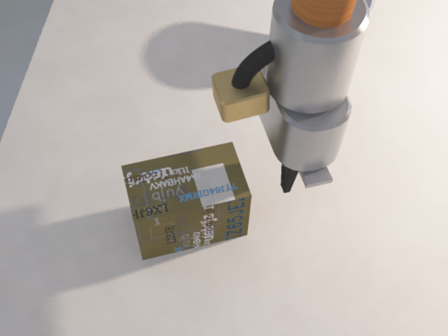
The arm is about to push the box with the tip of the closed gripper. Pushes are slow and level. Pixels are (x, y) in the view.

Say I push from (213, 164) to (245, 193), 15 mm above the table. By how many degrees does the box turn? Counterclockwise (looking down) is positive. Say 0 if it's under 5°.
-26
